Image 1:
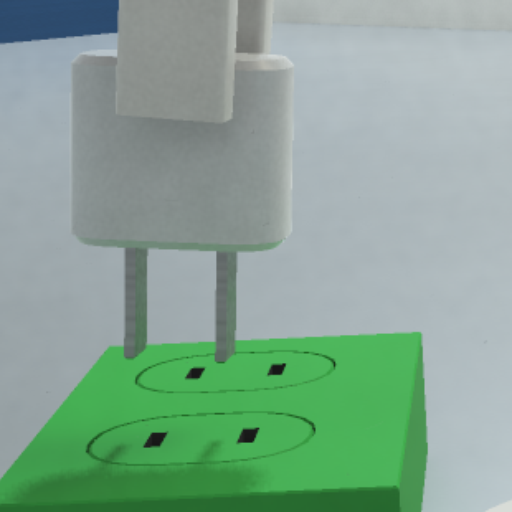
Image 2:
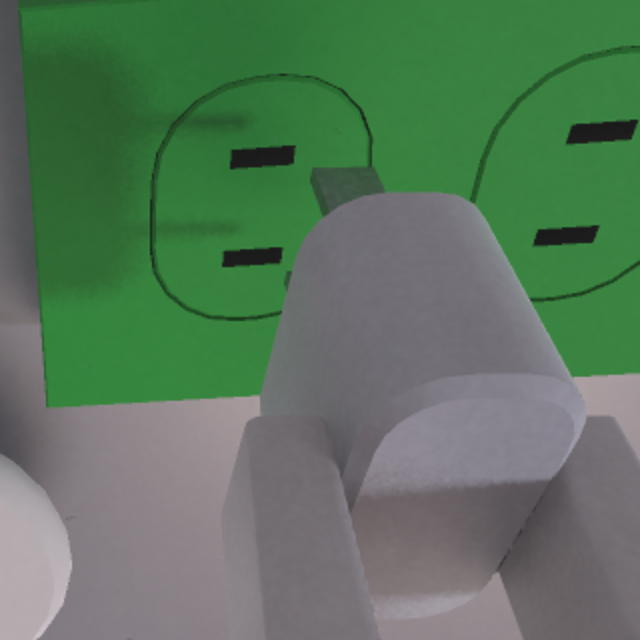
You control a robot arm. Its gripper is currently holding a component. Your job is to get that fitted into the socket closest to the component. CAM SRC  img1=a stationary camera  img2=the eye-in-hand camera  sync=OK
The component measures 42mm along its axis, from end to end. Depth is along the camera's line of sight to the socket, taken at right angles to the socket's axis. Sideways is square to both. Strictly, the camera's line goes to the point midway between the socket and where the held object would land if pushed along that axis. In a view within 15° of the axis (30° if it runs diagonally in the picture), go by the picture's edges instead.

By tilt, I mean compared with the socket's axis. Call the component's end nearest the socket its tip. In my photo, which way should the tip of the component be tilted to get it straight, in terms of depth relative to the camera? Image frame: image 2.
Away from the camera

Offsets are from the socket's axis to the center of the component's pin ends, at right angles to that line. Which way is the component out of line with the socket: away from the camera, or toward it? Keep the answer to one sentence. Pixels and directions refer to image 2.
It is out of line toward the camera.

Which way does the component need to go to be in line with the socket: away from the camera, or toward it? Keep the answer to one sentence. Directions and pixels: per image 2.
It needs to go away from the camera.

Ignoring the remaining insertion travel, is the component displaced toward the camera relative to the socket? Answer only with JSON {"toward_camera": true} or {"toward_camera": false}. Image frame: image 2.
{"toward_camera": true}

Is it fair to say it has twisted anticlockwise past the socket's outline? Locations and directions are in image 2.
No

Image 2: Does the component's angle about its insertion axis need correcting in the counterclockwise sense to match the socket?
Yes.

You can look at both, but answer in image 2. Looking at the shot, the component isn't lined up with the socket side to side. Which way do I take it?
Left

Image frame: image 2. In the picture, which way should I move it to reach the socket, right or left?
left
